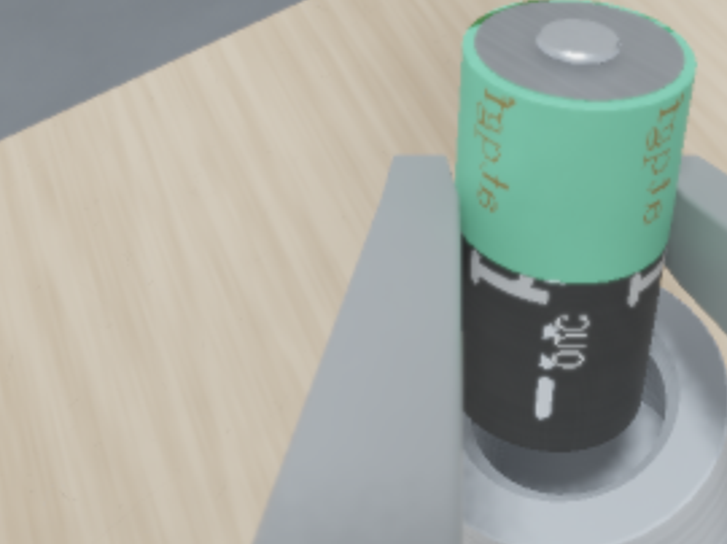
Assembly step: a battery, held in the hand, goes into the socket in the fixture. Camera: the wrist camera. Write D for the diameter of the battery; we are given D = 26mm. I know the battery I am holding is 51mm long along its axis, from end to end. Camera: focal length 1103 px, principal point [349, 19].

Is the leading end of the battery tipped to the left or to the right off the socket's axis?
left
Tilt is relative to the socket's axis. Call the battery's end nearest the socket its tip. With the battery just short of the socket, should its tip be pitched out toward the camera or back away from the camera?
Back away from the camera
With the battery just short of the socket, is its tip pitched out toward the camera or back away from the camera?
Out toward the camera
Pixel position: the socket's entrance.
[562, 392]
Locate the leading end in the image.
[542, 375]
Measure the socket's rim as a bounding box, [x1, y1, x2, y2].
[467, 310, 663, 486]
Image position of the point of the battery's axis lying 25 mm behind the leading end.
[558, 225]
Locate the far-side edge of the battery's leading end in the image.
[514, 309]
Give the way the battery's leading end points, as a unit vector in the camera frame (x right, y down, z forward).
[0.00, 0.89, 0.46]
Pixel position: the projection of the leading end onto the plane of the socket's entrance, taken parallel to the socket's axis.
[549, 395]
